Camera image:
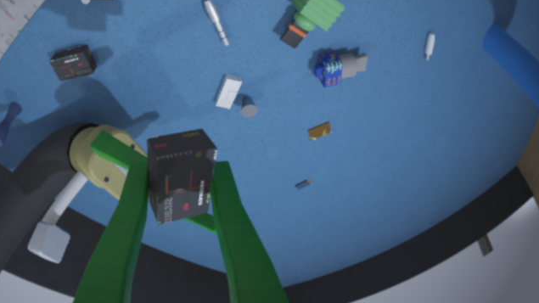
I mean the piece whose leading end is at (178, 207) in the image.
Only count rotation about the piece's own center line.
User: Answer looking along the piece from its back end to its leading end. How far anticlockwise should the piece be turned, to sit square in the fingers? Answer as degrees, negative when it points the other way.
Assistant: -20
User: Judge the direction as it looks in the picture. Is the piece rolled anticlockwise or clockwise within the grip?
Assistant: anticlockwise
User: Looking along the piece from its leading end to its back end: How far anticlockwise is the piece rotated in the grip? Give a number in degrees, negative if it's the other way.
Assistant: -20
